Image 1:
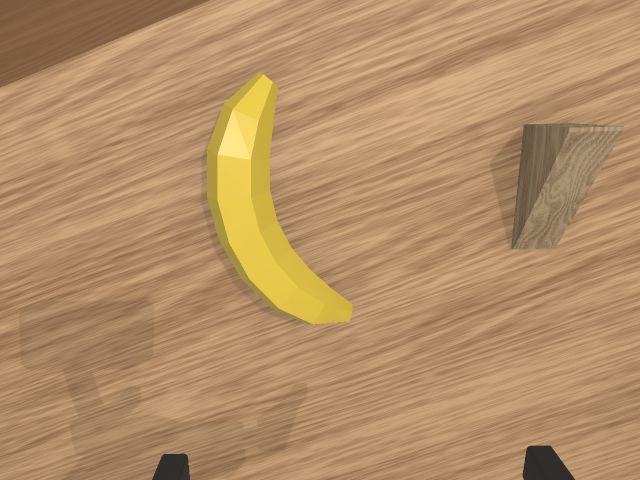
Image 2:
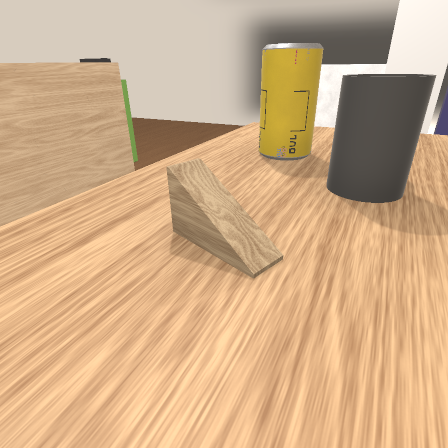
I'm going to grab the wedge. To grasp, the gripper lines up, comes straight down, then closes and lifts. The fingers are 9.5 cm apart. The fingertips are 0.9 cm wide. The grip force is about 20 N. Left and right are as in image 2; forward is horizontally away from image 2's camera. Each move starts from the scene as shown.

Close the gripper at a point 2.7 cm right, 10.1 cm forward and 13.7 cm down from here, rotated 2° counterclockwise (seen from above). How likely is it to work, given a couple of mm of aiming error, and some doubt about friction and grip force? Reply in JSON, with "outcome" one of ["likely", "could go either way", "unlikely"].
{"outcome": "unlikely"}

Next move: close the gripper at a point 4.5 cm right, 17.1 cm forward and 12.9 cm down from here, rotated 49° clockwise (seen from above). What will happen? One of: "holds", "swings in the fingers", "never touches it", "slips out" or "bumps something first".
never touches it

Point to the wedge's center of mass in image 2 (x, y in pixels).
(211, 216)

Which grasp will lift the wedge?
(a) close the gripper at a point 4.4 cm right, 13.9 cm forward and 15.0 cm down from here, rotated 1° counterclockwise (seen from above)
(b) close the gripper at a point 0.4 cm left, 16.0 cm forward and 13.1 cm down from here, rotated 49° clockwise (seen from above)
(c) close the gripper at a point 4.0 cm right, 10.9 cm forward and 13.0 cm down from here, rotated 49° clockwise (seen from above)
(a)

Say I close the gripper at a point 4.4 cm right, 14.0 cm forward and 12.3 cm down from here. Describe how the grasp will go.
It's held firmly, and lifts cleanly.

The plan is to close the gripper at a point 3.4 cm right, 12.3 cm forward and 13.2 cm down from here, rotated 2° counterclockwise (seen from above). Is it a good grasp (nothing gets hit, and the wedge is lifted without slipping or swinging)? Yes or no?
Yes
